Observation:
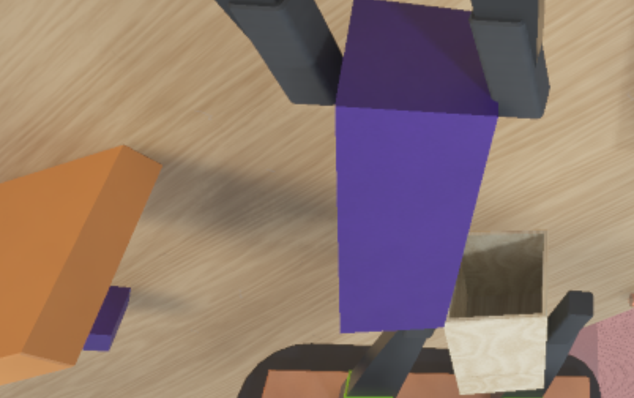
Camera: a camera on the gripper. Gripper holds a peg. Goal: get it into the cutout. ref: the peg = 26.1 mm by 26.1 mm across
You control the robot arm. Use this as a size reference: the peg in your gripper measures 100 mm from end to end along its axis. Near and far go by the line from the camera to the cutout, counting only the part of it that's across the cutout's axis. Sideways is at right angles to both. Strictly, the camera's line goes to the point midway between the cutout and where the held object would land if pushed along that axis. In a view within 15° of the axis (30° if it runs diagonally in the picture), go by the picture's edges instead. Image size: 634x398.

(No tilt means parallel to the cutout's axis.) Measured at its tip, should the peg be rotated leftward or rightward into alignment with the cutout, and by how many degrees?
Rightward, 10°
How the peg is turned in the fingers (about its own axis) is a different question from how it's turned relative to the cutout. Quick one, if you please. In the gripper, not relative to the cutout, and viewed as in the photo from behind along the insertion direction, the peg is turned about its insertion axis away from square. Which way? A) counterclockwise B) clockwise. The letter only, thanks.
A
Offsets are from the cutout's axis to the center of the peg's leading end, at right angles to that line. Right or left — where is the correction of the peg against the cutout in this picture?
Right
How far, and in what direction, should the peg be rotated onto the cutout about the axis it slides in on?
4 degrees clockwise
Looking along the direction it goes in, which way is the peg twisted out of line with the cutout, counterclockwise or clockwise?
It's twisted 4° counterclockwise out of line.
